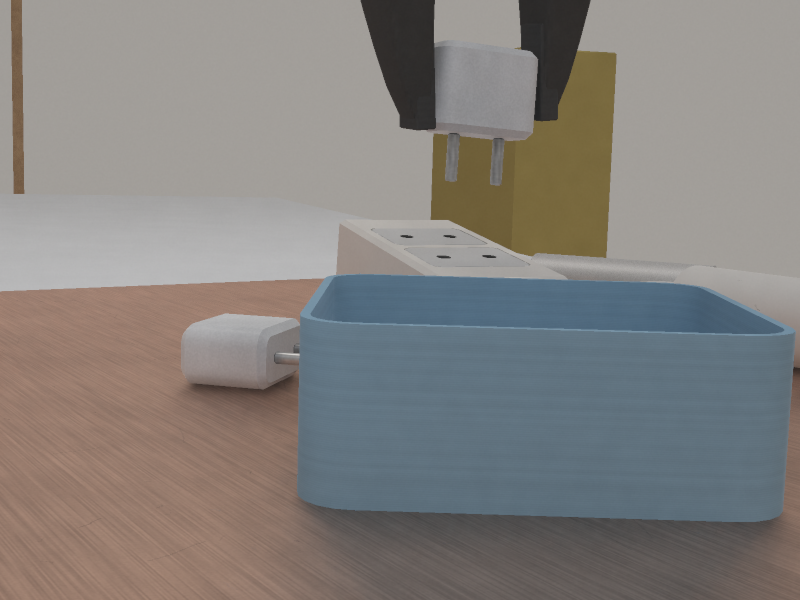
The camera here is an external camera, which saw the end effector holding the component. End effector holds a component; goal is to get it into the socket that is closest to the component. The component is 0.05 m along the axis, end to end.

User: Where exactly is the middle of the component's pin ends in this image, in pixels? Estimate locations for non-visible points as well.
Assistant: (473, 183)
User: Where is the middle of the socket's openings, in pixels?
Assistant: (466, 256)
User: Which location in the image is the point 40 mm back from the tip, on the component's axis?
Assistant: (480, 74)
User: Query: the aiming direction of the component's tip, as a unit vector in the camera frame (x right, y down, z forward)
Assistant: [-0.07, 1.00, 0.06]
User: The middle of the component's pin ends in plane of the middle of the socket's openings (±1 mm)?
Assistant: no
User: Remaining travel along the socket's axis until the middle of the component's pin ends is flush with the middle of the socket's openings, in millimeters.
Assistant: 28.0 mm
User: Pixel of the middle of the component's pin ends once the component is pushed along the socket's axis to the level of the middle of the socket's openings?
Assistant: (466, 256)
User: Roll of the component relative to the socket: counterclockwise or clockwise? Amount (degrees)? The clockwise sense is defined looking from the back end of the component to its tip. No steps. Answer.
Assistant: counterclockwise, 3°
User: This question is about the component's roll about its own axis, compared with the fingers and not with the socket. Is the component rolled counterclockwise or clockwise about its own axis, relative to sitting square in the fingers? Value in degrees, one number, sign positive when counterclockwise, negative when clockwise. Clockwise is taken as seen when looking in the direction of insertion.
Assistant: -1
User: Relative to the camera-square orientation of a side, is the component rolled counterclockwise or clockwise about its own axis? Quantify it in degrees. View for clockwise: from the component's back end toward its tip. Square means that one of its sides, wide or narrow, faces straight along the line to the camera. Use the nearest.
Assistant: counterclockwise, 29°
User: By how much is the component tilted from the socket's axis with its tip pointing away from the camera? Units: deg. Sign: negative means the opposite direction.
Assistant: -11
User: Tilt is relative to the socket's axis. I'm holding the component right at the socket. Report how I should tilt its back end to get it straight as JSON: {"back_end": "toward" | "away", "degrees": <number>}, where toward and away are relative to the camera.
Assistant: {"back_end": "toward", "degrees": 11}
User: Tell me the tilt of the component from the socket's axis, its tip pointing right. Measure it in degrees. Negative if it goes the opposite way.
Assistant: 1
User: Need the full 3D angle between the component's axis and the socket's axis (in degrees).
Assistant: 11°
